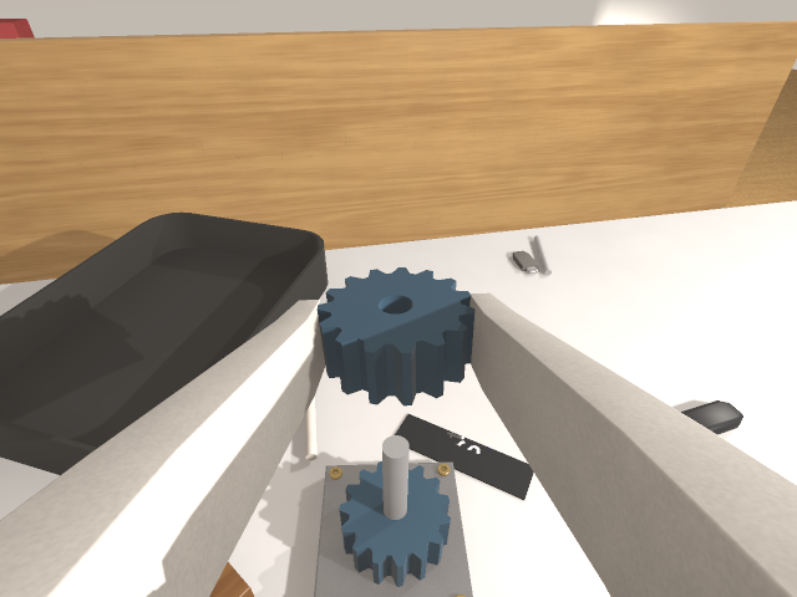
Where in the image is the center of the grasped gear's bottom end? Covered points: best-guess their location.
(397, 353)
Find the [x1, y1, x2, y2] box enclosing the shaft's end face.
[382, 435, 409, 458]
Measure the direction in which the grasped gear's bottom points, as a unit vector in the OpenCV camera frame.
[0.03, 0.83, 0.55]
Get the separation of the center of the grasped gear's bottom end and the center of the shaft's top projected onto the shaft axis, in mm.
40.7
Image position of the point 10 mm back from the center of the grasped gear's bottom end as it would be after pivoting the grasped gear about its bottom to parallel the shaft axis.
(397, 330)
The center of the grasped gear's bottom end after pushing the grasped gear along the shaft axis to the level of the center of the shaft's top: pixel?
(396, 431)
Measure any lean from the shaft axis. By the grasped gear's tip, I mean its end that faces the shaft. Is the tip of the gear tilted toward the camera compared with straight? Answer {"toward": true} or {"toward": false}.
{"toward": true}
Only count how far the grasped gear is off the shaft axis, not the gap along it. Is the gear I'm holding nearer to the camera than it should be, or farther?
It's farther than it should be.
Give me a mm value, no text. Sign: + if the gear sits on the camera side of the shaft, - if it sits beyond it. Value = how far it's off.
-6.7
